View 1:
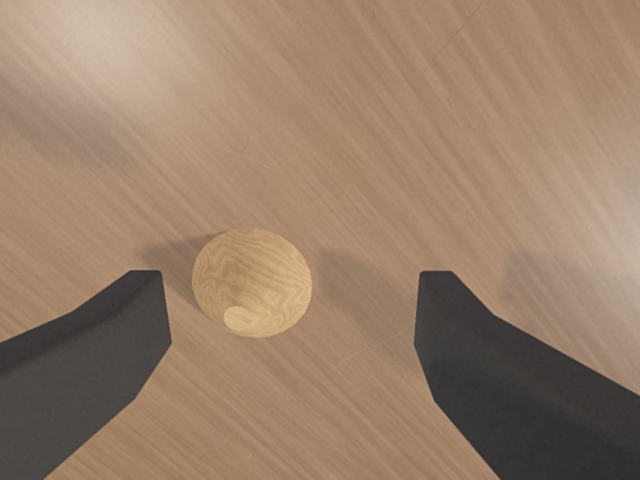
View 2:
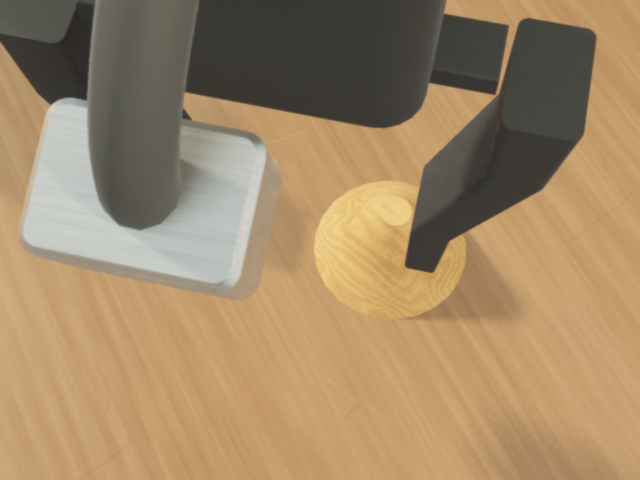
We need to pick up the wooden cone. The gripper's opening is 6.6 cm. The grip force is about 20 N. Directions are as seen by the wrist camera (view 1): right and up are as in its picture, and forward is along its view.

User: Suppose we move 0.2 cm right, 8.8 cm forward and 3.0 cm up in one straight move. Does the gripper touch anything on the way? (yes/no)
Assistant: yes
